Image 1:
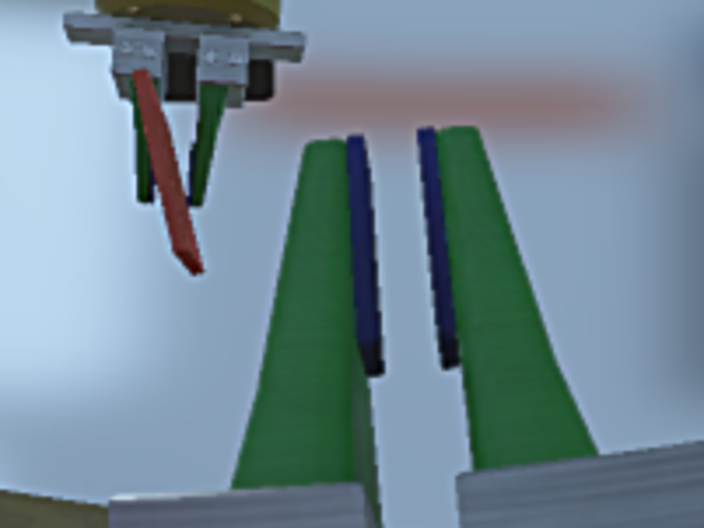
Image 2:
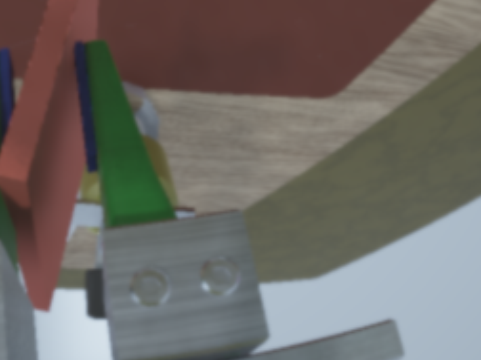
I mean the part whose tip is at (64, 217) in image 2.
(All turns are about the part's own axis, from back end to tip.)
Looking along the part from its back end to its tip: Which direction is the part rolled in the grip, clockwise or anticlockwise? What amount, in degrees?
clockwise, 18 degrees
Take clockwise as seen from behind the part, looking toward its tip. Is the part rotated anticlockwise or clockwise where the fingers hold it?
clockwise
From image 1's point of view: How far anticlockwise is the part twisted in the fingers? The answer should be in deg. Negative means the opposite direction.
18
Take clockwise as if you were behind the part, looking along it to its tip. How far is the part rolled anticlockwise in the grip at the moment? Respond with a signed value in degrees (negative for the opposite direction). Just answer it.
-18
